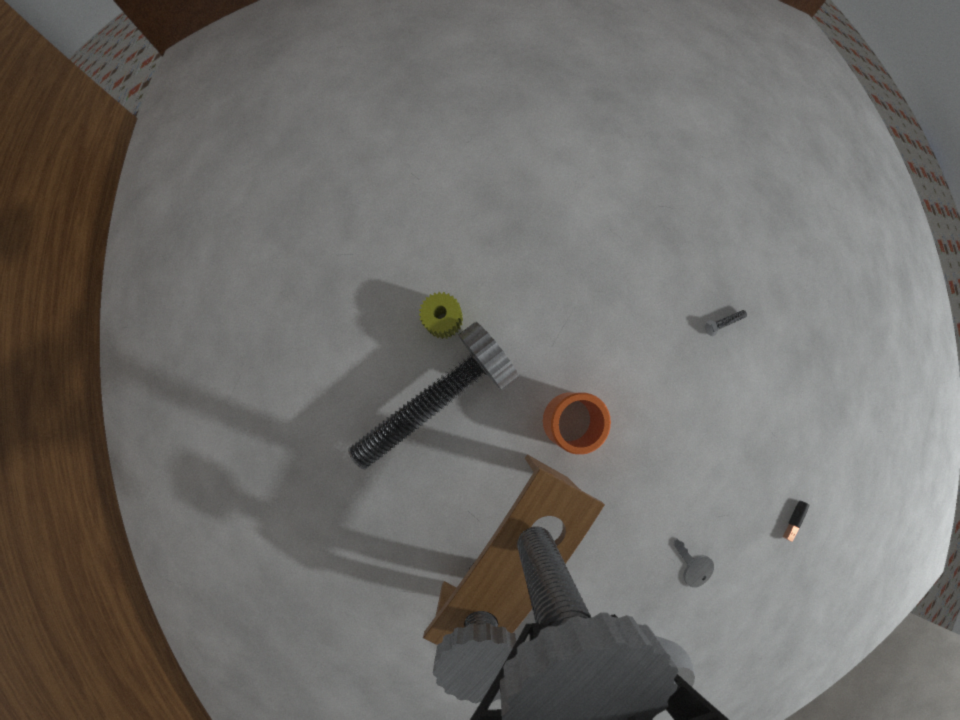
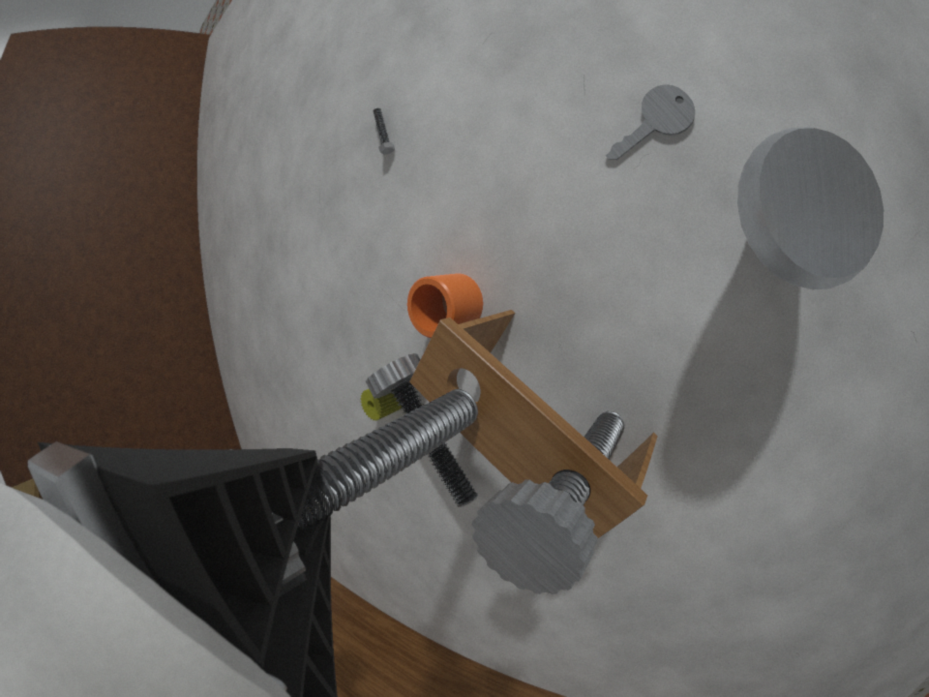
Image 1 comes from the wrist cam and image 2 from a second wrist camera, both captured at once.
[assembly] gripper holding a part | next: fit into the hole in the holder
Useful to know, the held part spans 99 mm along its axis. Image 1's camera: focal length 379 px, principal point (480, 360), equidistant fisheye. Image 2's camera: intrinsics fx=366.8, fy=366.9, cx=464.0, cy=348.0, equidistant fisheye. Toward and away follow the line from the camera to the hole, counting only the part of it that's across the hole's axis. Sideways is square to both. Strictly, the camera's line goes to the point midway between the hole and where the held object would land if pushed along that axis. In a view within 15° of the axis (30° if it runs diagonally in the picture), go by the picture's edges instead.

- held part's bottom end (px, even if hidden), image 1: (534, 541)
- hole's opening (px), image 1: (547, 532)
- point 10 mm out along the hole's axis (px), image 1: (551, 541)
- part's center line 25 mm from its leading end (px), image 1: (543, 566)
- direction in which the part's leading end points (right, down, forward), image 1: [0.00, 0.07, 1.00]
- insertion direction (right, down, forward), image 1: [0.00, 0.08, 1.00]
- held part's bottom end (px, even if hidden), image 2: (462, 407)
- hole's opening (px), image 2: (463, 387)
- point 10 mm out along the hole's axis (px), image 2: (448, 395)
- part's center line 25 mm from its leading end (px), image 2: (421, 431)
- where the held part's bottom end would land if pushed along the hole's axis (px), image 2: (468, 403)
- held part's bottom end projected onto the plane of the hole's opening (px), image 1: (533, 538)
